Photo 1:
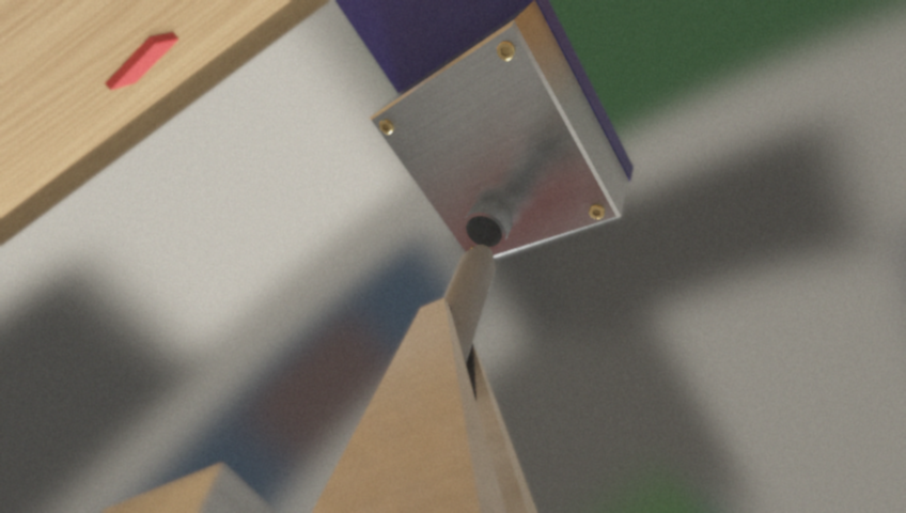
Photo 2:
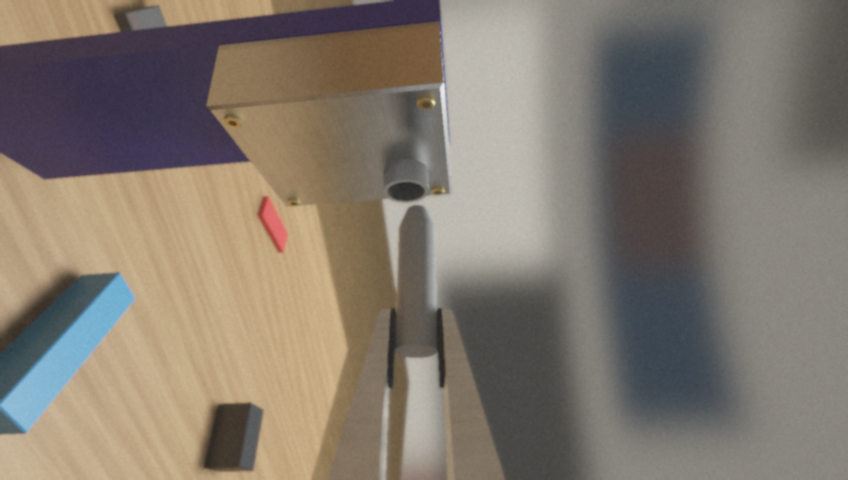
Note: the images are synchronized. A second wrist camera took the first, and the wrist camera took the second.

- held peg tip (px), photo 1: (482, 253)
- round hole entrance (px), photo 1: (483, 231)
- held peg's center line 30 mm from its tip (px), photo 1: (461, 309)
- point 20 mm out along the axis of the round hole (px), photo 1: (464, 267)
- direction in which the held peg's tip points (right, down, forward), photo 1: [0.26, -0.55, 0.79]
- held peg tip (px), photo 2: (417, 210)
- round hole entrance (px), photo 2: (406, 191)
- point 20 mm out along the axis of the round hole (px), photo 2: (407, 243)
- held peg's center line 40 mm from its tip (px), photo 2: (416, 318)
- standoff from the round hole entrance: 8.0 mm
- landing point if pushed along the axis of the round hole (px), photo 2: (416, 190)
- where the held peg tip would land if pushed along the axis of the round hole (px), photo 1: (489, 239)

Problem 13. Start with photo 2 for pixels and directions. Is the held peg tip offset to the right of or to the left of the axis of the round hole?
right

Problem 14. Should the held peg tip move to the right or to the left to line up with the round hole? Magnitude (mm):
left, 3.7 mm

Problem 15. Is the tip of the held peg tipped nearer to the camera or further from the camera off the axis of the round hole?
further

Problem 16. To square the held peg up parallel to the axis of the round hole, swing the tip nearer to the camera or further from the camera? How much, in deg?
nearer, 8°

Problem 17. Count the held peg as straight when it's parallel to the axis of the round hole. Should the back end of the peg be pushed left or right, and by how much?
Right, 2°
